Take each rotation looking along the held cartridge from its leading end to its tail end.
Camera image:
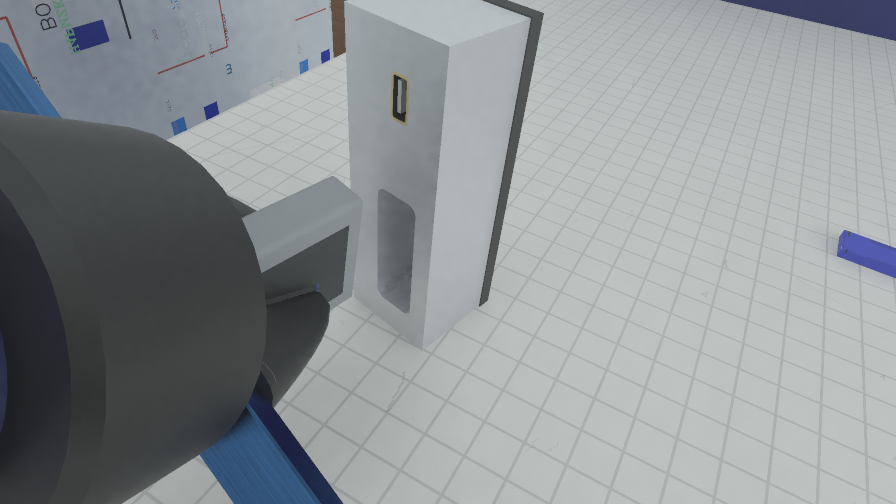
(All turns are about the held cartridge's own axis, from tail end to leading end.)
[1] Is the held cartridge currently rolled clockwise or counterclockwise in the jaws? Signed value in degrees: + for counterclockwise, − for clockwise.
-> -19
